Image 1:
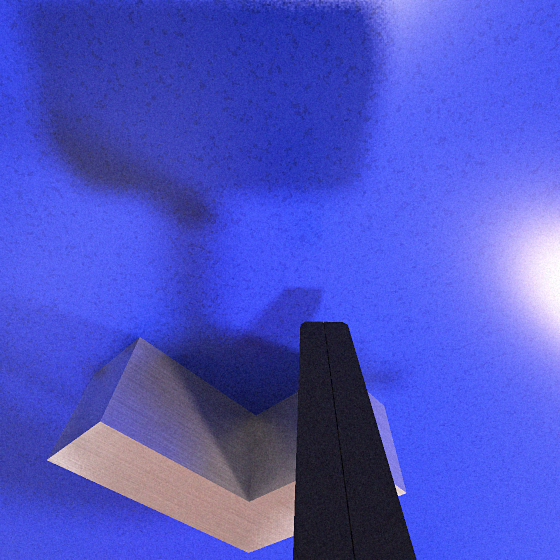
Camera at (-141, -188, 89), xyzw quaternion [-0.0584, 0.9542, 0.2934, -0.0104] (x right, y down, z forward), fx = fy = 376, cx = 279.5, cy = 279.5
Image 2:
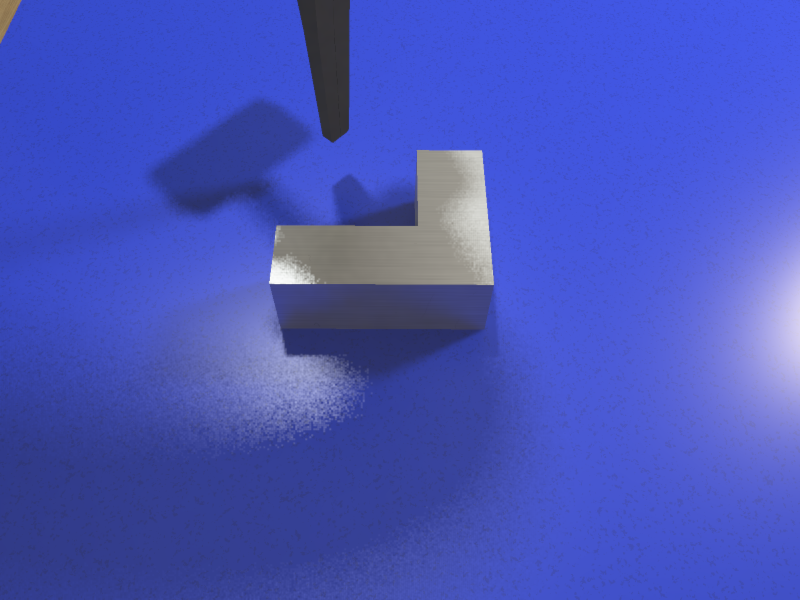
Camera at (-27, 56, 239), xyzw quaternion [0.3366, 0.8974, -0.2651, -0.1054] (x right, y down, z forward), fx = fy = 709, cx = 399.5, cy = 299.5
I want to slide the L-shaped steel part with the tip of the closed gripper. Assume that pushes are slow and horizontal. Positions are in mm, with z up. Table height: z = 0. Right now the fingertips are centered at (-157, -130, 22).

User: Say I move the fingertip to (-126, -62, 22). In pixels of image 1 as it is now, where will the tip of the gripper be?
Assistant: (191, 473)

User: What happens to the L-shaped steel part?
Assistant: It slides, and turns counterclockwise by about 25° (seen from above).
